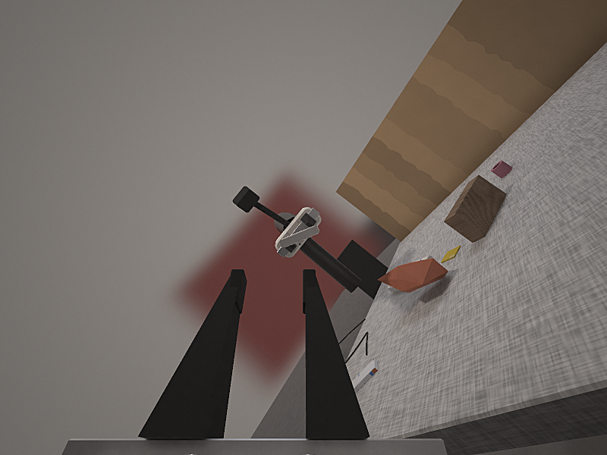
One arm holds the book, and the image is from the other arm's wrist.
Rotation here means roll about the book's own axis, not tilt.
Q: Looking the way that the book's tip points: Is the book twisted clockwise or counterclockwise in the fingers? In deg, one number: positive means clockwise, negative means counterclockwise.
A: -28
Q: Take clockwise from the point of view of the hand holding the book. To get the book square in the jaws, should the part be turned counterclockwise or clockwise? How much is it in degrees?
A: Clockwise, 28 degrees
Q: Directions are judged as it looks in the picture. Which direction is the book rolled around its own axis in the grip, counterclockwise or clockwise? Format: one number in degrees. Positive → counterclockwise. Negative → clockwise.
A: -28
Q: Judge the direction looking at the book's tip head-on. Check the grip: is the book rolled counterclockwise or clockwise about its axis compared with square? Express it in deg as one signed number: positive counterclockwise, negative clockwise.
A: -28
